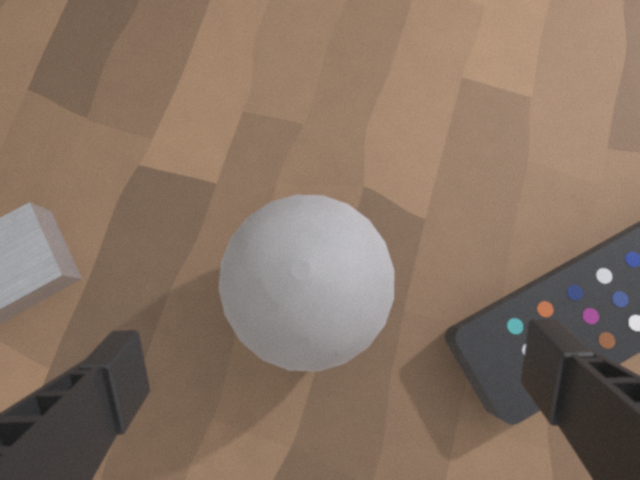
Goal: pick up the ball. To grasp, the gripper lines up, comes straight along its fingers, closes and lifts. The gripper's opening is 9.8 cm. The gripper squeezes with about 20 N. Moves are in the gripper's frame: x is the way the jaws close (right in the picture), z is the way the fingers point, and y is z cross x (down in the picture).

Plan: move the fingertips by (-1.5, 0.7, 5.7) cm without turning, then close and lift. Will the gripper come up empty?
No
